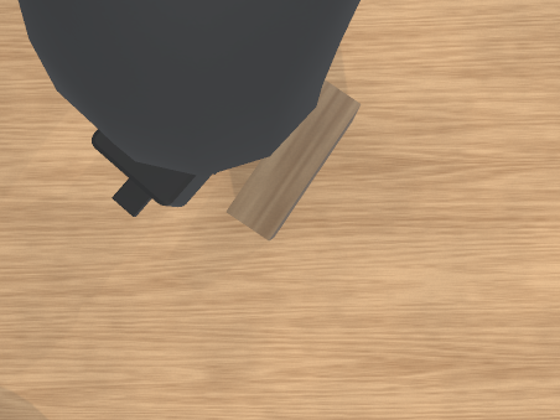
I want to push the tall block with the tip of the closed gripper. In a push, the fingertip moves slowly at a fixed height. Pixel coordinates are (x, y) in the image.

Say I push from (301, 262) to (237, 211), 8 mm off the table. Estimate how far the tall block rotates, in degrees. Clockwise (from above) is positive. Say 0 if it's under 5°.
25
